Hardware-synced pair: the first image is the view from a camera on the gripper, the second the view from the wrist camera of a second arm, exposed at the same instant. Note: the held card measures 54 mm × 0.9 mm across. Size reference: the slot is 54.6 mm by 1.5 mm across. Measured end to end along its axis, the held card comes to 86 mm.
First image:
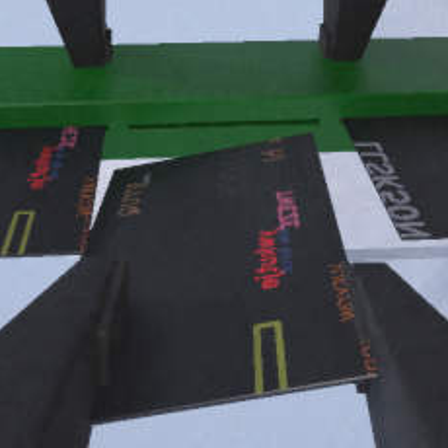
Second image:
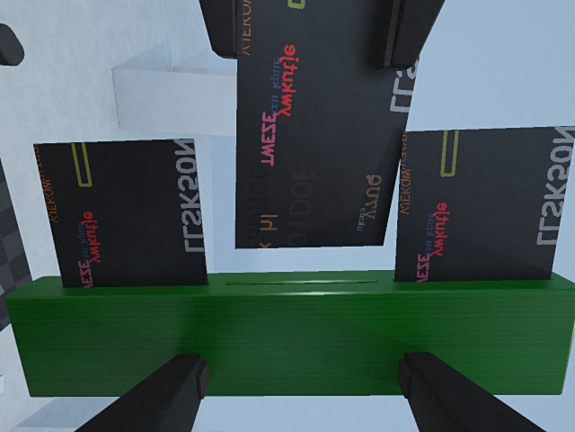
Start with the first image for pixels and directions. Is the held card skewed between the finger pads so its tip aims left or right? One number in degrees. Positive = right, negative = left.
0

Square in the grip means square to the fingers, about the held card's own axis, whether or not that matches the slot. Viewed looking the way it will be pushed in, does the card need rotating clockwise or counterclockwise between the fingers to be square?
clockwise

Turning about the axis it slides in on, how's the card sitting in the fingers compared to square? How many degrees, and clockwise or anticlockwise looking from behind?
12 degrees anticlockwise

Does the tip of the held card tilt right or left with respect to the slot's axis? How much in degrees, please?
right, 5 degrees

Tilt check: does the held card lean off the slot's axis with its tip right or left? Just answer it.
right

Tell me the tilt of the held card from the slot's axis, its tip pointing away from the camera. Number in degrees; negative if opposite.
8

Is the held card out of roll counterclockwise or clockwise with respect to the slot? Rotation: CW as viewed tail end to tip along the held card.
counterclockwise

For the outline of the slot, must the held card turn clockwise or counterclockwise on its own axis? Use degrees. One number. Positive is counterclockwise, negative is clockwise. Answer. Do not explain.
-12

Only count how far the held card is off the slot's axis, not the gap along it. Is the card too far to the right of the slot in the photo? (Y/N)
N

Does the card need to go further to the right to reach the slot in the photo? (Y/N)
Y
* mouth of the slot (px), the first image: (225, 125)
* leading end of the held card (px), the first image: (212, 152)
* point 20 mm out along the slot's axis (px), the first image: (232, 164)
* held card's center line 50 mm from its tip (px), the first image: (204, 261)
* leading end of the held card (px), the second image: (312, 247)
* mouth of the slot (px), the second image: (300, 282)
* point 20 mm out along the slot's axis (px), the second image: (299, 229)
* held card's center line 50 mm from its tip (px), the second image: (328, 96)
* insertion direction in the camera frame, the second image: [0.03, 0.97, 0.23]
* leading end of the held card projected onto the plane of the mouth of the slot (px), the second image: (312, 281)
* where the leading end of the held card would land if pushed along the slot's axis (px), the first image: (209, 127)
